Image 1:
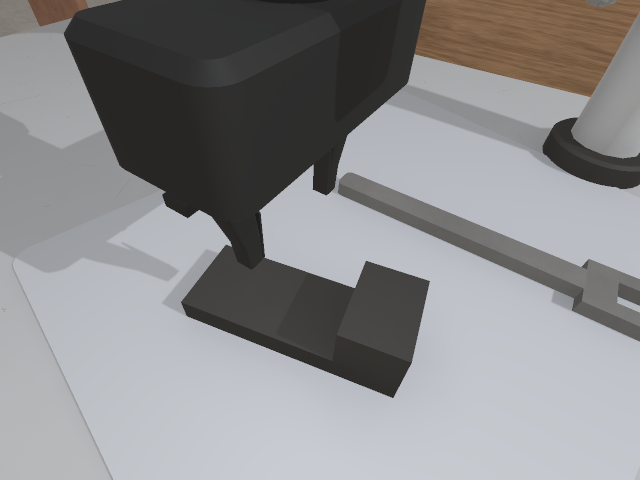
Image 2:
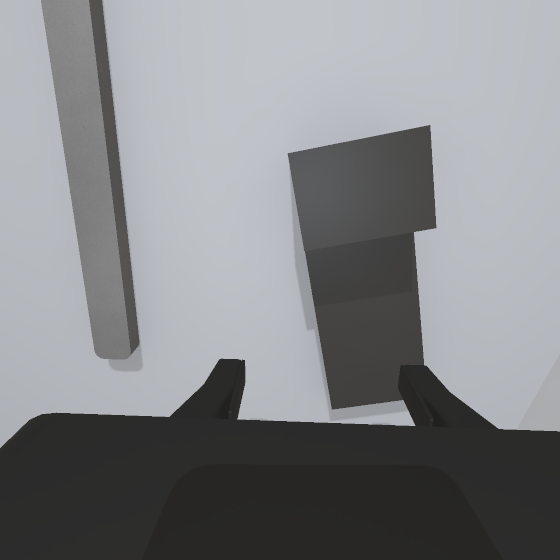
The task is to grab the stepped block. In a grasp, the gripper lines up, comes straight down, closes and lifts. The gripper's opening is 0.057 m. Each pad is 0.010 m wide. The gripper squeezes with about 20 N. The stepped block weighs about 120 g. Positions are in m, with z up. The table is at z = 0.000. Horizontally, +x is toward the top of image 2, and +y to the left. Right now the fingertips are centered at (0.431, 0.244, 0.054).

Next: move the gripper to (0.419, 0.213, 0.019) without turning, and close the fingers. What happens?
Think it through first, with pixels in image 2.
Open fingertips: (321, 355) and (443, 358)
Their height above the table: 0.019 m
Way in: clear.
Between the pads: nothing. They close 0.004 m short of it.
Answer: The fingers miss it, and close on air.

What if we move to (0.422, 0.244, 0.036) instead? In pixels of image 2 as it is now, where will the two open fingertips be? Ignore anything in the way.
(251, 368) and (385, 372)

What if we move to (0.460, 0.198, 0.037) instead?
(366, 284) and (515, 288)
